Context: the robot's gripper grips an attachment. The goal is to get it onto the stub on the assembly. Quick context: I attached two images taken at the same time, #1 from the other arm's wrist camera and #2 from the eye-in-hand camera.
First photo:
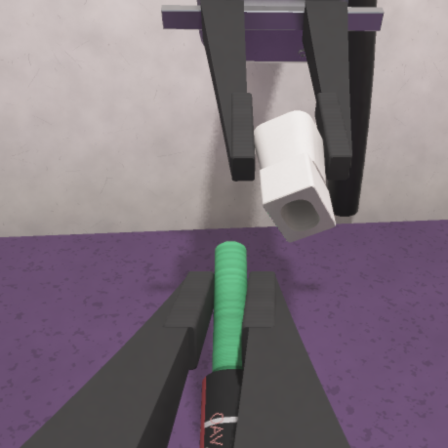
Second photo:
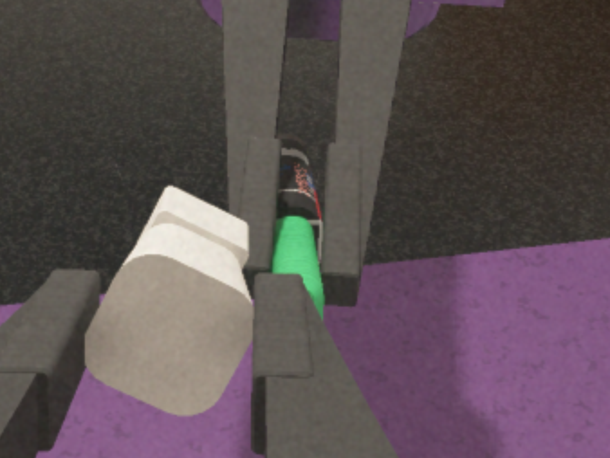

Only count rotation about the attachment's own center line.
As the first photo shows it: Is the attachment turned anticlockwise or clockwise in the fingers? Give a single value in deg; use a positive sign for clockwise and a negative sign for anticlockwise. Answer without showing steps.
-26.5
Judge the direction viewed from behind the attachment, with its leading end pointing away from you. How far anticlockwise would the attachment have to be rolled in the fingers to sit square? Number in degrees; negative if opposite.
+26.5
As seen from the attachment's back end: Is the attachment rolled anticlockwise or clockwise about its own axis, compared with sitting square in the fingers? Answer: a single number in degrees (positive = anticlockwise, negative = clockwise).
-26.5
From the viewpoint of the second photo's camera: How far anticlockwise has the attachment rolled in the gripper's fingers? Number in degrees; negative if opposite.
-26.5
